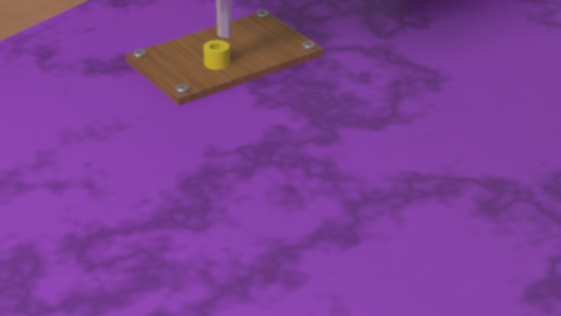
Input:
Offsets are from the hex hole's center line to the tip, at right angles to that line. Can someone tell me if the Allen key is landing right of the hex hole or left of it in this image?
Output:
It's landing right of it.
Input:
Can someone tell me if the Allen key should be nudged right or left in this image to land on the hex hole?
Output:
It should be nudged left.
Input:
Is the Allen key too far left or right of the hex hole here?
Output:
right
